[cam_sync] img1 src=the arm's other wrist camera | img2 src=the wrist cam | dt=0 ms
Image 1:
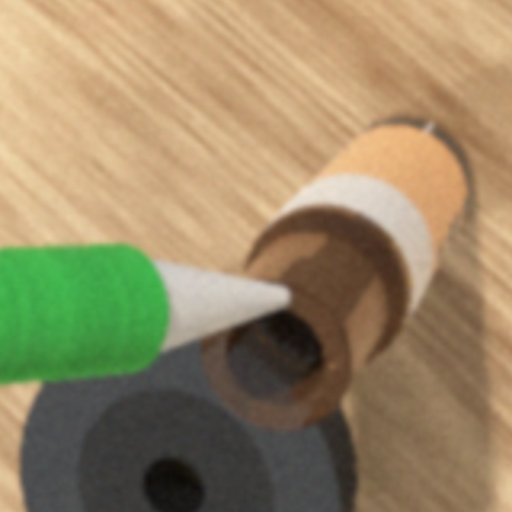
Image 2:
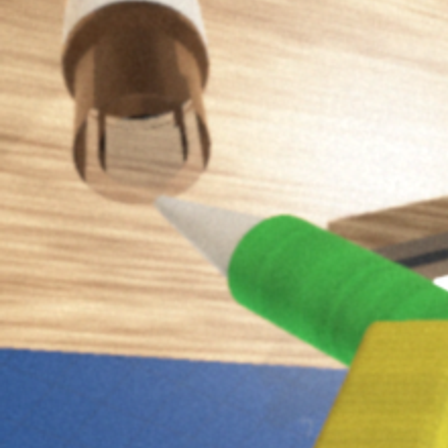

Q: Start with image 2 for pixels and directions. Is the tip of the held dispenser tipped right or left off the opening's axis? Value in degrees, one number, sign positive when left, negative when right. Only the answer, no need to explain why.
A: 28
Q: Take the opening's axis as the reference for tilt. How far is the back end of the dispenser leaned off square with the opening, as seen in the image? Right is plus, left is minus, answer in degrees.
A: 28°
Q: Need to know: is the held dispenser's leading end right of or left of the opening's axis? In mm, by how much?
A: 1.5 mm right
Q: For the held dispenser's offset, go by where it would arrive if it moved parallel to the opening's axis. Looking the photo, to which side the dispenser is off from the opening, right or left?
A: Right
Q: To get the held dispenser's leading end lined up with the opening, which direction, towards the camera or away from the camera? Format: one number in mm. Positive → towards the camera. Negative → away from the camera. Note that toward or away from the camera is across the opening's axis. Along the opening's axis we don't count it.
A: 6.7
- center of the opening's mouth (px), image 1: [274, 356]
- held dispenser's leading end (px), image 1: [282, 296]
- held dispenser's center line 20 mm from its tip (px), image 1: [147, 305]
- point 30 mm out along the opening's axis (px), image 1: [204, 449]
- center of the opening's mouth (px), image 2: [143, 151]
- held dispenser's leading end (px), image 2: [160, 203]
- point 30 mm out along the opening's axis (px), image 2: [152, 273]
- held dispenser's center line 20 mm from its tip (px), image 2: [255, 252]
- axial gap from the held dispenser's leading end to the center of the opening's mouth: 1.7 mm
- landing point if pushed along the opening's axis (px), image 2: [160, 196]
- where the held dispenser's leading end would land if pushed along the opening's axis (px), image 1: [285, 292]
